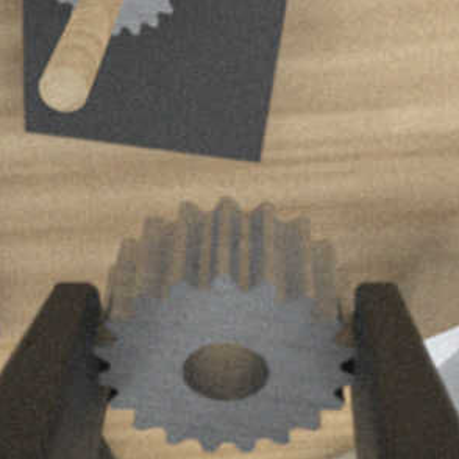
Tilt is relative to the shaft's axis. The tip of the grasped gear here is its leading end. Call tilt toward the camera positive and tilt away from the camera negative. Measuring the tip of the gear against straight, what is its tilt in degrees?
+4°
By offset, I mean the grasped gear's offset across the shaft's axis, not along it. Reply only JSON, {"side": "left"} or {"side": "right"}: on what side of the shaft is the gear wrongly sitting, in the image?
{"side": "right"}
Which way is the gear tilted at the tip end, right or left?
Left
